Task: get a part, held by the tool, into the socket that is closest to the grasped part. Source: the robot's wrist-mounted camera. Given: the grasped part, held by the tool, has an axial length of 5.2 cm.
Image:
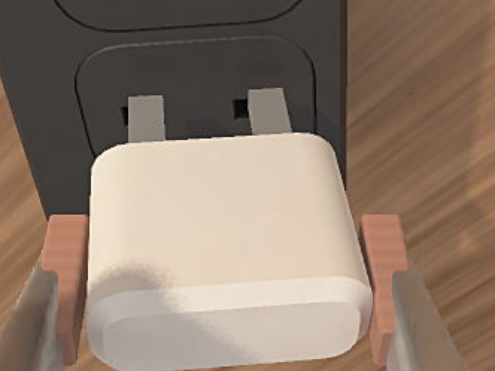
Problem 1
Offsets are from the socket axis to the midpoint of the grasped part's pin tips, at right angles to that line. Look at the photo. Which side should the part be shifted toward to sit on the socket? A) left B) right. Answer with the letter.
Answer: A

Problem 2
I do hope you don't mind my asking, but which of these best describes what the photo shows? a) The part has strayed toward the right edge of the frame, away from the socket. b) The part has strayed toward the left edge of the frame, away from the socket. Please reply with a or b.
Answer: a

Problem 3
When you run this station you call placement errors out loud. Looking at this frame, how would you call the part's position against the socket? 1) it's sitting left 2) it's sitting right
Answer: 2

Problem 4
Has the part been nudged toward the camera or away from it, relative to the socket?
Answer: Toward it

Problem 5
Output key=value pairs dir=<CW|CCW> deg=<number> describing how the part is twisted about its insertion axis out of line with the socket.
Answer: dir=CW deg=5

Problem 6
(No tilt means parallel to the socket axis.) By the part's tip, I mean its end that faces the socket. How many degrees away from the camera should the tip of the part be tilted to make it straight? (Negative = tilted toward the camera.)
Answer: -2°

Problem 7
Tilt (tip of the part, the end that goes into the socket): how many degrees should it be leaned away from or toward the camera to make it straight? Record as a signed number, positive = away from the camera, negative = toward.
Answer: -2°

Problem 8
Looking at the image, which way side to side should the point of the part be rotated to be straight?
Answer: Right

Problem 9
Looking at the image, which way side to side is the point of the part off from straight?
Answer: Left
